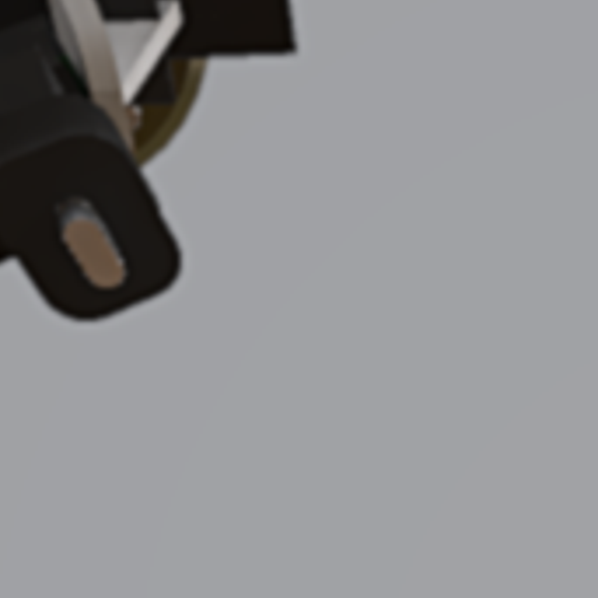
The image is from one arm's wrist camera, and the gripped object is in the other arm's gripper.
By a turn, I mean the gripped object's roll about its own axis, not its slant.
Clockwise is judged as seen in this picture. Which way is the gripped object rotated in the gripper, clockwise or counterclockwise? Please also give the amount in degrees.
counterclockwise, 18°

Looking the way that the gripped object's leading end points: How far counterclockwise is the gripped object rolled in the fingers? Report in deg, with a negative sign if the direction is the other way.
-18
